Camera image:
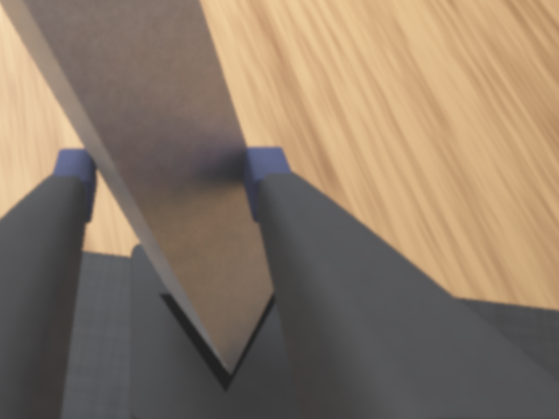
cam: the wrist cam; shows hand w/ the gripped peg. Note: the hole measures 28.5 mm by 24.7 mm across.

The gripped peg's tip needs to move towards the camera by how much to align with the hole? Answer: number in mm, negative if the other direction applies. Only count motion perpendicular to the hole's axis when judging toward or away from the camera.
1
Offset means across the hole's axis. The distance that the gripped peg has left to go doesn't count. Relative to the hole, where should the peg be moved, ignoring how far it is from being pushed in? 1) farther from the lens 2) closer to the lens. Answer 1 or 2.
2
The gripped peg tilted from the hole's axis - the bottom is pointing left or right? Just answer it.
Right
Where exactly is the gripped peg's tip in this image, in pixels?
x=226, y=307
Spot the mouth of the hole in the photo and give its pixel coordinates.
x=221, y=324
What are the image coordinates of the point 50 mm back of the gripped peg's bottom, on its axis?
x=160, y=171
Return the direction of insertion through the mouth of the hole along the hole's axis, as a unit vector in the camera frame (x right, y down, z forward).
[0.03, 0.56, 0.83]
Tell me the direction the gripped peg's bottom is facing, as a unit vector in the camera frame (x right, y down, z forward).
[0.33, 0.54, 0.78]
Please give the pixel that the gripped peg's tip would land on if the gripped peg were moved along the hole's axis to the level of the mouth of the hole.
x=224, y=320
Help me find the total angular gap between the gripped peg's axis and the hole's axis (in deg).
17°
